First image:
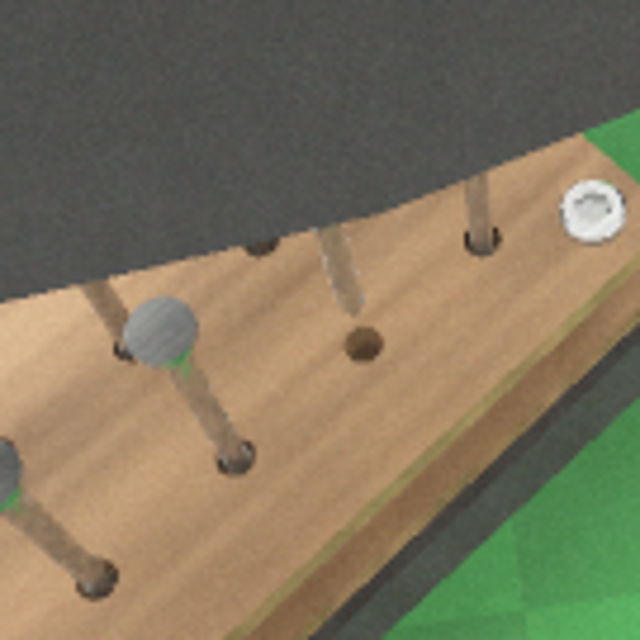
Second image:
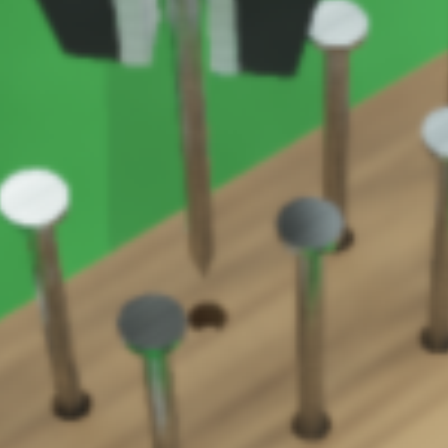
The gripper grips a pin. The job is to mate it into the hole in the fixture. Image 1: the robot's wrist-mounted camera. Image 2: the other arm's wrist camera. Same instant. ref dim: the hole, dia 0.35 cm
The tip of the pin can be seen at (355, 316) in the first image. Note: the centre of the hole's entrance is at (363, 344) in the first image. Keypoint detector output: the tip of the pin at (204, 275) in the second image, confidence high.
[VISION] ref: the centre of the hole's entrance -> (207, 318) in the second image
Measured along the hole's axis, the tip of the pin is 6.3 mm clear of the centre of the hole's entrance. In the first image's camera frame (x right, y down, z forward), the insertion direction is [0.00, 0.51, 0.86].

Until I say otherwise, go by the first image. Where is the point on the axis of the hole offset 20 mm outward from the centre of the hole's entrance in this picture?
(334, 246)
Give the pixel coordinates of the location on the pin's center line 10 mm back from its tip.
(340, 266)
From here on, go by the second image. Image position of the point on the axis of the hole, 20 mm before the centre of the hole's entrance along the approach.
(195, 173)
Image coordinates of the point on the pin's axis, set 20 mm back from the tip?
(192, 122)
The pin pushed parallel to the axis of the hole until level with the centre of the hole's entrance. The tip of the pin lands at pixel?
(207, 318)
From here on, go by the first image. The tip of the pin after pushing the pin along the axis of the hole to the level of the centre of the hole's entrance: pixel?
(363, 344)
